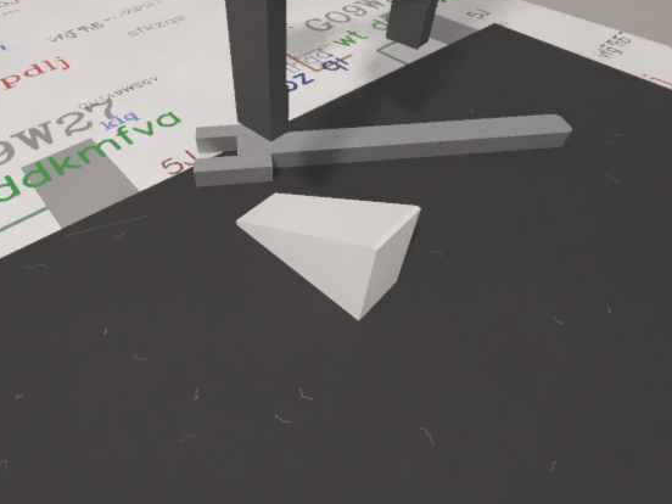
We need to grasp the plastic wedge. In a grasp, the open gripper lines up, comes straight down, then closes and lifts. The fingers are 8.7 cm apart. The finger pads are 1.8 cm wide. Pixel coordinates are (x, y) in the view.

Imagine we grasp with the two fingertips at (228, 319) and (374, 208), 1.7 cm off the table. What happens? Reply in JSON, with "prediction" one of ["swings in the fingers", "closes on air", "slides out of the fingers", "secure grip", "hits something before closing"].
{"prediction": "secure grip"}
